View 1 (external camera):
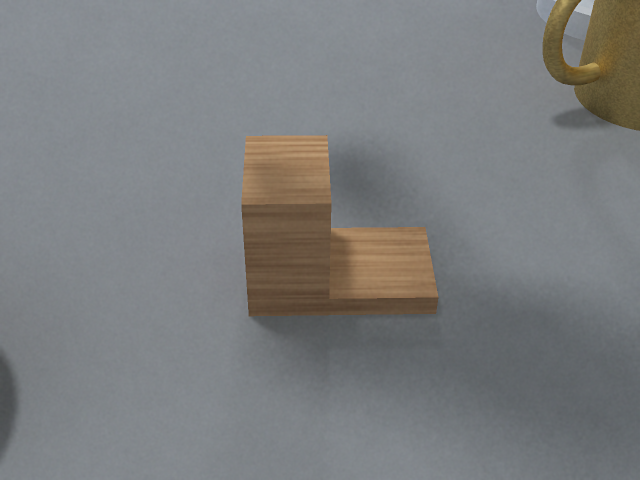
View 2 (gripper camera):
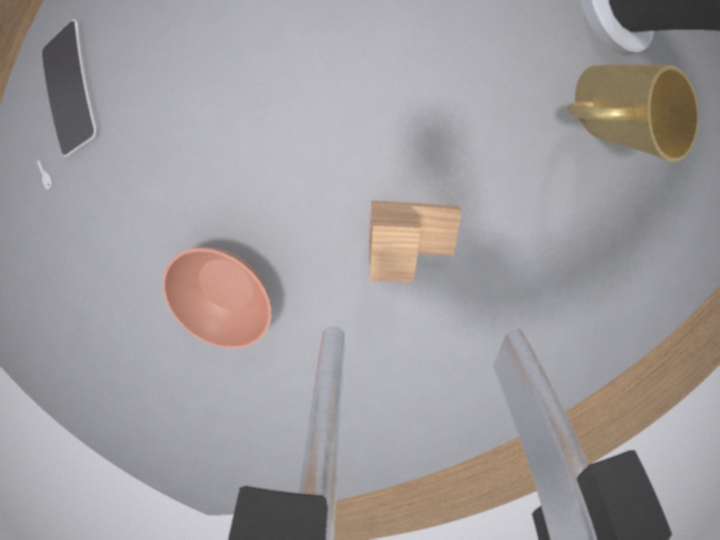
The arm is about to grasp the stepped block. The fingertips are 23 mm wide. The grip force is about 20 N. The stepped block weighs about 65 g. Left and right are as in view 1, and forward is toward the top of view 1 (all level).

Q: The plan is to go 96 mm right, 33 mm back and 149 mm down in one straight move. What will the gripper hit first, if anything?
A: Nothing
